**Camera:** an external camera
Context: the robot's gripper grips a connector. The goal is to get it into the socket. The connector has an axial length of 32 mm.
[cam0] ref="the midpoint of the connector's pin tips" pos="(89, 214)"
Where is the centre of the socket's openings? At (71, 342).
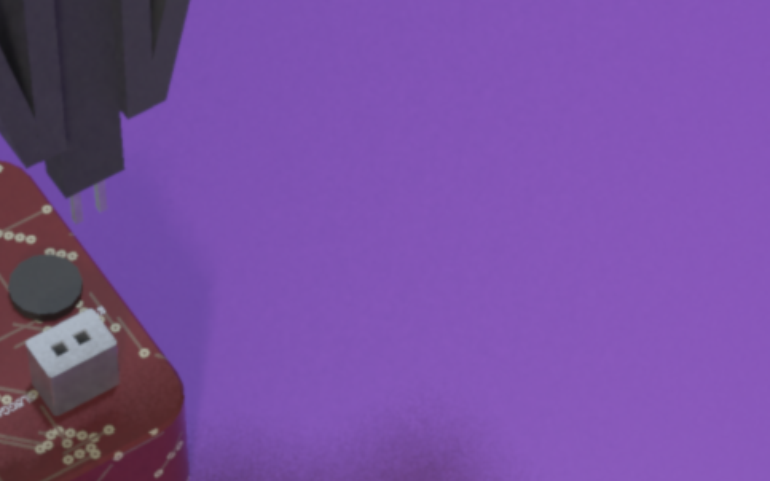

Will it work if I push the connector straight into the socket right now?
Not yet. Move the connector 3 mm left and 2 mm away from the camera. Then guide it straight in.

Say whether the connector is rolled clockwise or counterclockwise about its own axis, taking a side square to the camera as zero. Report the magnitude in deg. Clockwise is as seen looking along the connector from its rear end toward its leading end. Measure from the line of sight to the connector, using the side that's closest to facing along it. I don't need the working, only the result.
Counterclockwise, 25.7°

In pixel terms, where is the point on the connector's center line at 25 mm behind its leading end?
(71, 30)

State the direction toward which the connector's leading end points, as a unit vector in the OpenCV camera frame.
[0.08, 0.61, 0.79]

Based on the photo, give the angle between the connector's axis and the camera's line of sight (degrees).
37.9°

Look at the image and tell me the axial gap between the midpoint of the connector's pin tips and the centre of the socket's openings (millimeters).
22 mm

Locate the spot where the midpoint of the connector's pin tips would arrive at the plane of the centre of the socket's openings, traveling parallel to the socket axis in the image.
(103, 352)

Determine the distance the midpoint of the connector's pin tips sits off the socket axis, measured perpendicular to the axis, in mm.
3 mm
